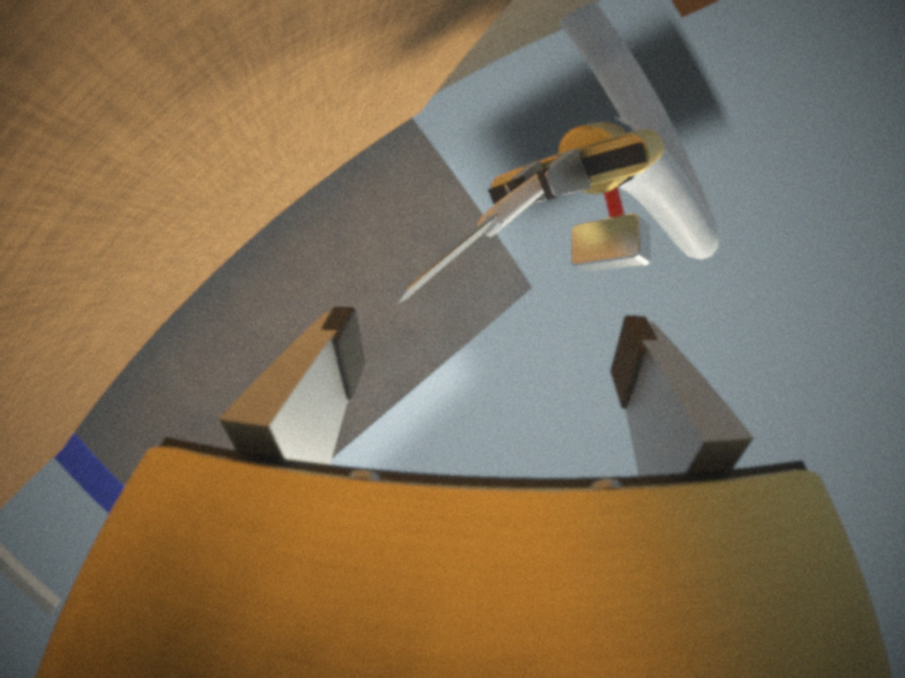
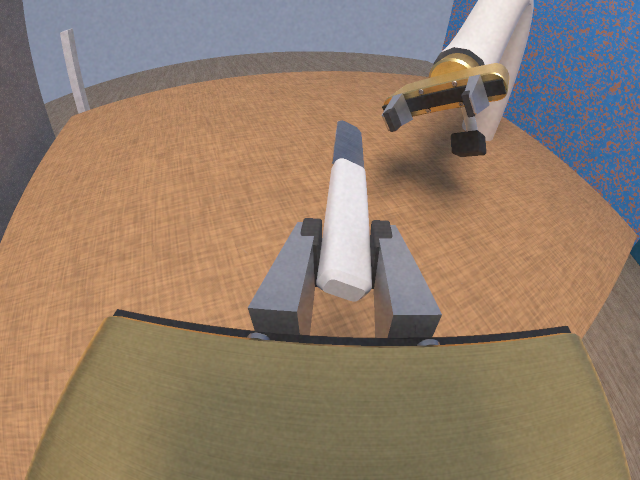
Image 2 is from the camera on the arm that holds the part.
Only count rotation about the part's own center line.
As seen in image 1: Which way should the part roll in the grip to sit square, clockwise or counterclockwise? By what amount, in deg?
Clockwise, 26°
